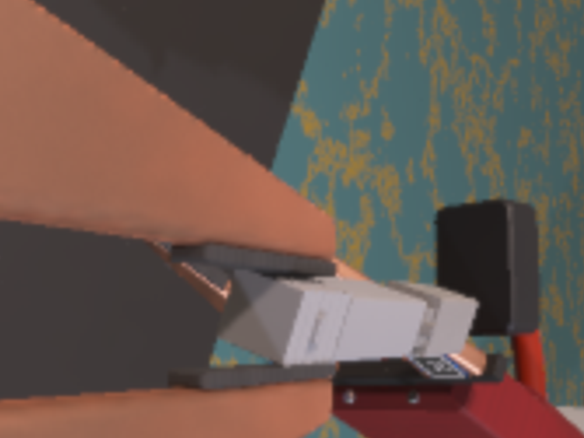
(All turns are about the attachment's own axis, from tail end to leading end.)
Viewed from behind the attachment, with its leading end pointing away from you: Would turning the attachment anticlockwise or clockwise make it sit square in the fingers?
Anticlockwise
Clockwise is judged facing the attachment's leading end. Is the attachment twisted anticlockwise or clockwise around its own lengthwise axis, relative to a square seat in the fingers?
Anticlockwise
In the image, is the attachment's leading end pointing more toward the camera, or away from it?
Away
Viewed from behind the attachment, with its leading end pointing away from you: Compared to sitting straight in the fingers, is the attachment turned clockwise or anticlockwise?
Clockwise
